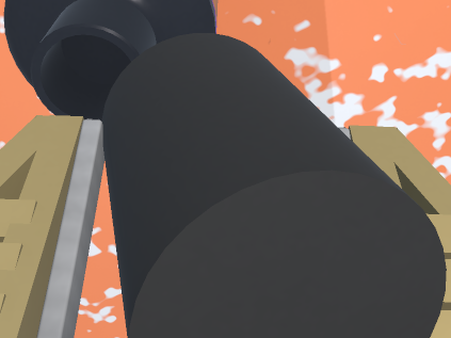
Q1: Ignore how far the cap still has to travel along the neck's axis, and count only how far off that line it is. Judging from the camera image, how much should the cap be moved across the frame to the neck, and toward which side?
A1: 13.6 mm toward the left
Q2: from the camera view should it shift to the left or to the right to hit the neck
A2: to the left
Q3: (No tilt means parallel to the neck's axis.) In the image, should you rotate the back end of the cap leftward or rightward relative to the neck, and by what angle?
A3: Leftward, 11.8°
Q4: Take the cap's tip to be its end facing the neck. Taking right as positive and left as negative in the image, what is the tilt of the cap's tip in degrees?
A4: -11.8°
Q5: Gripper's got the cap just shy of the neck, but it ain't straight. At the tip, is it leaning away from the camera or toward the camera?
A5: Away
